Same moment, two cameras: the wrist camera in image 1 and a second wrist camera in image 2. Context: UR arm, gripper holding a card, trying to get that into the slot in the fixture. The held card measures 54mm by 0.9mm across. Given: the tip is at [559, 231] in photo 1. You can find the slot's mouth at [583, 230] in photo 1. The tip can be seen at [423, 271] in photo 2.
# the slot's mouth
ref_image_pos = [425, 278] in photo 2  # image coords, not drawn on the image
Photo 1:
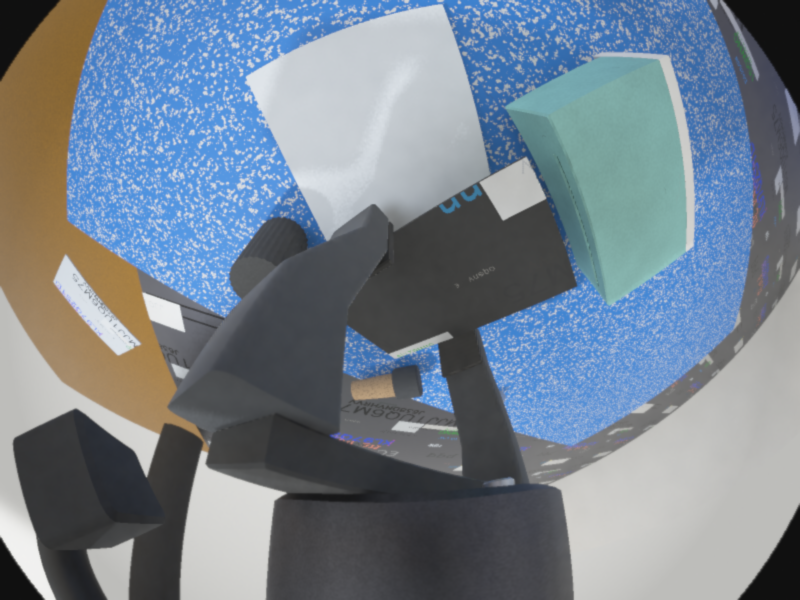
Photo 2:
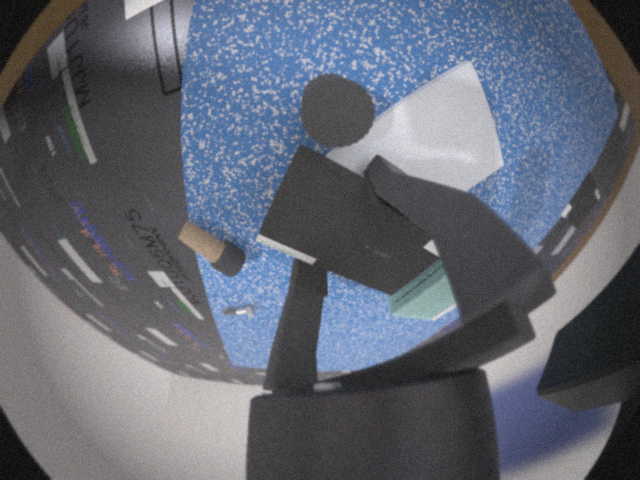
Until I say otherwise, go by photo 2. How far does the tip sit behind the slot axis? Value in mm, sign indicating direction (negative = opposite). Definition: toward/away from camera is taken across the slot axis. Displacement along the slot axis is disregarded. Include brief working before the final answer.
Photo 2: tip at [423, 271], slot at [425, 278]
Photo 1: tip at [559, 231], slot at [583, 230]
Let g be the gap along the axis, d the offset away from photo 2's camera, and s the offset downward in photo 2
s ≈ -3.6 mm
In photo 2 it looks 2.2 mm out along the axis: 0.64 g + 0.76 d + 0.02 s = 2.2
In photo 1 it looks 6.8 mm out along the axis: 0.96 g + 0.29 d = 6.8
Solving: g = 8.3 mm, d = -4.0 mm
Final answer: -4.0

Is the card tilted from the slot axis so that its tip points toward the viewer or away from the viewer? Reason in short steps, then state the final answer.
If it were straight, the card would be seen about 41° from end-on
It's seen about 48° from end-on
Its rear end leans 48 - 41 = 7° away from the viewer, so its tip points toward the viewer
Final answer: toward

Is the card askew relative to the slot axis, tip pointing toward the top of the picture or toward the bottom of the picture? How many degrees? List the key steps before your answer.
Tip at [423, 271]
50 mm back along its center line: [347, 234]
If it were straight, that would be at [348, 246]
The difference has a component of 12.1 px toward the top of the picture
At about 2.29 px/mm, that's 12.1 / 2.29 = 5.3 mm
Its rear end leans asin(5.3 / 50) = 6° that way, so its tip points toward the bottom of the picture
Final answer: down, 6°

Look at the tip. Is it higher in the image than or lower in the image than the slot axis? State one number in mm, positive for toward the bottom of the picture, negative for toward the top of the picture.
-3.6

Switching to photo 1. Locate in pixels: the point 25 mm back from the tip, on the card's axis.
[489, 265]

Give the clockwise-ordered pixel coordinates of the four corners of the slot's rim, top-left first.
[555, 158], [558, 160], [597, 283], [596, 281]

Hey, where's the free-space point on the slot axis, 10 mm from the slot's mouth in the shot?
[559, 245]

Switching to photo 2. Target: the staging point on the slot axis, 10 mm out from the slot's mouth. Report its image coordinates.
[414, 275]

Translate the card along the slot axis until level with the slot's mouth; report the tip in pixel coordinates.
[431, 274]

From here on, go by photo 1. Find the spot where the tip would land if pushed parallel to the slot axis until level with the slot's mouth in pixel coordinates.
[580, 218]
